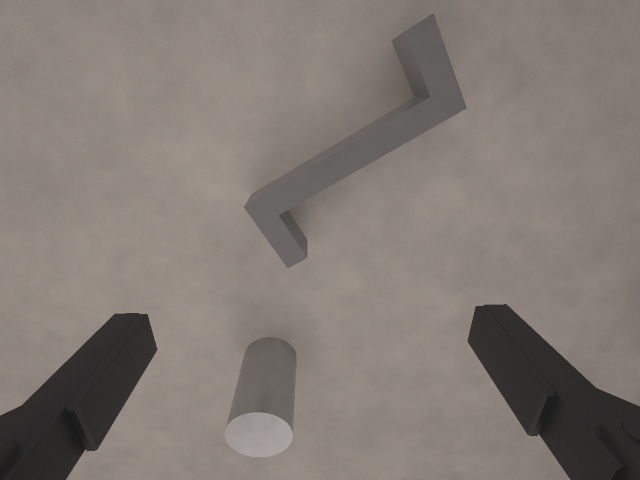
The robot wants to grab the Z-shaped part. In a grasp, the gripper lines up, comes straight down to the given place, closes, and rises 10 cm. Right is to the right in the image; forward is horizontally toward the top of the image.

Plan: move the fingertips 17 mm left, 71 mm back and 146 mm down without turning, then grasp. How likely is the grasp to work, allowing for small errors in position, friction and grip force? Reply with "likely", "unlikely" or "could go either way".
unlikely

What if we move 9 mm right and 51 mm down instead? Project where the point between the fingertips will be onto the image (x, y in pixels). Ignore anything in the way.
(334, 246)

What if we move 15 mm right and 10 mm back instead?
(365, 355)

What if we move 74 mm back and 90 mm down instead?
(313, 327)

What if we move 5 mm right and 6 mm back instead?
(331, 345)
